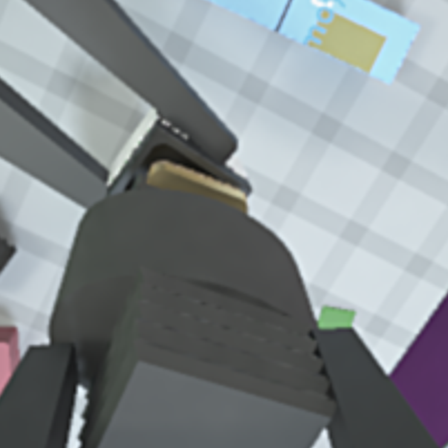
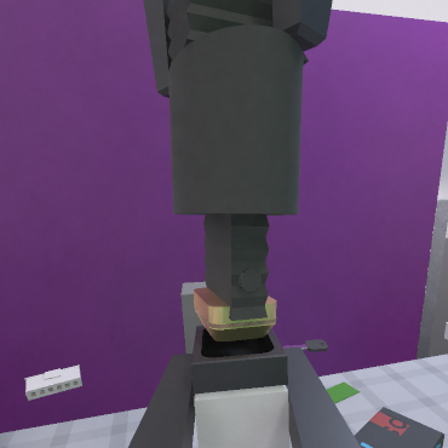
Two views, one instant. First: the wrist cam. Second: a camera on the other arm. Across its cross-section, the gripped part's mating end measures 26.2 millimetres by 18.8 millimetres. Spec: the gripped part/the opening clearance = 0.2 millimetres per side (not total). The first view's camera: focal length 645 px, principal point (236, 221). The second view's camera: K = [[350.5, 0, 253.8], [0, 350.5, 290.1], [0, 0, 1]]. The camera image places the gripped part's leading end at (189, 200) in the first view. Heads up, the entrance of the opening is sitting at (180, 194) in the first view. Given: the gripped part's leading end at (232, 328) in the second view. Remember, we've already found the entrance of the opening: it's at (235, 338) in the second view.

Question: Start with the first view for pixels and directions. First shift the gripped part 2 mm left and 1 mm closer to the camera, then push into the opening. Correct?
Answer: Not yet. Swing the gripped part's rear end 2° right and 2° closer to the camera, pivoting on its tip. Roll it 13° clockwise, as seen from its rear end. Then make that move, and guide it straight in.

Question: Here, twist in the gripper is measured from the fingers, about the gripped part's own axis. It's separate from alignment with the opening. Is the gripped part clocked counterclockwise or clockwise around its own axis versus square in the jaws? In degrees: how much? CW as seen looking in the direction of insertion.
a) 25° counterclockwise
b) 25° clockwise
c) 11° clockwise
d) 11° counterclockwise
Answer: b
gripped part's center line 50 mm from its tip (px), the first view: (194, 306)
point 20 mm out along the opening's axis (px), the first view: (183, 224)
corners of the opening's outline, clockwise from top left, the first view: (159, 137), (241, 193), (199, 247), (117, 196)
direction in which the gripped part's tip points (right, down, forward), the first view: [-0.08, -0.44, 0.90]
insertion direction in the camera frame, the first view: [-0.12, -0.39, 0.91]
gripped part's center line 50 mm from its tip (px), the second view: (231, 147)
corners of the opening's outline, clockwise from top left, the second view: (203, 327), (262, 322), (276, 352), (200, 358)
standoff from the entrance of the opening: 2 mm
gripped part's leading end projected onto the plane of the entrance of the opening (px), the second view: (232, 335)
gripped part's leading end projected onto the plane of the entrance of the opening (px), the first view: (189, 197)
